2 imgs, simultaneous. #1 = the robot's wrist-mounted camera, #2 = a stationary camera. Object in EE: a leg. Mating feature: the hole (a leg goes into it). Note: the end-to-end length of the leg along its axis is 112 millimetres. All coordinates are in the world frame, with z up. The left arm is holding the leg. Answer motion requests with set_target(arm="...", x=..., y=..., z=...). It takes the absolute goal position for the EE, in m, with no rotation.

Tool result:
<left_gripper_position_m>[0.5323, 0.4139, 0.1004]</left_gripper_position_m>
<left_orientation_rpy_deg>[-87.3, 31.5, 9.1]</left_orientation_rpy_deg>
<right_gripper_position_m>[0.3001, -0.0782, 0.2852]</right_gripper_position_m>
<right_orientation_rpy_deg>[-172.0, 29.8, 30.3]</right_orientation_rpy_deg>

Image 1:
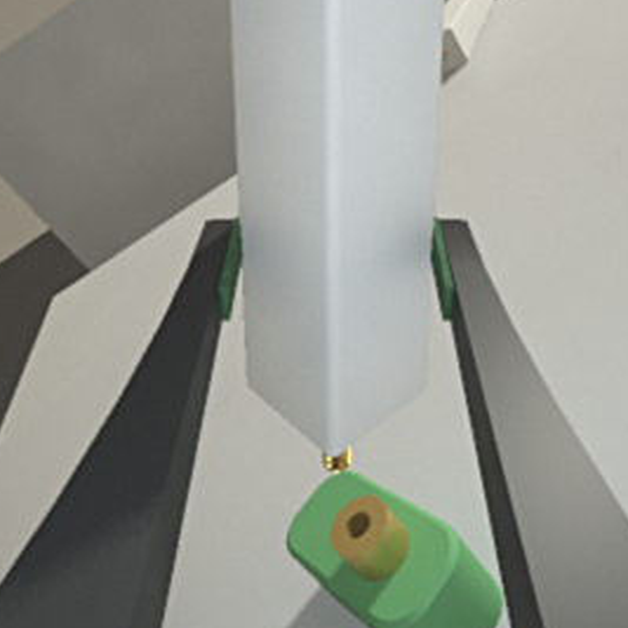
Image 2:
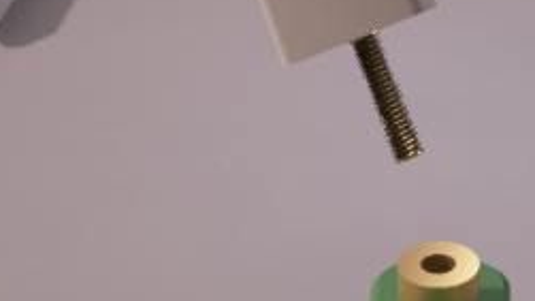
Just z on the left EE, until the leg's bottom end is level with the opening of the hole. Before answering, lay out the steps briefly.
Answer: Now at [0.5323, 0.4139, 0.1004]
Move by [0.0000, 0.0000, -0.0193]
x: 0.5323 + 0.0000 = 0.5323
y: 0.4139 + 0.0000 = 0.4139
z: 0.1004 - 0.0193 = 0.0811
Final answer: set_target(arm="left", x=0.5323, y=0.4139, z=0.0811)
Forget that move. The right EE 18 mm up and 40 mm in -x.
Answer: set_target(arm="right", x=0.2601, y=-0.0782, z=0.3032)
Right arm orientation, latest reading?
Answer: [-172.0, 29.8, 30.3]
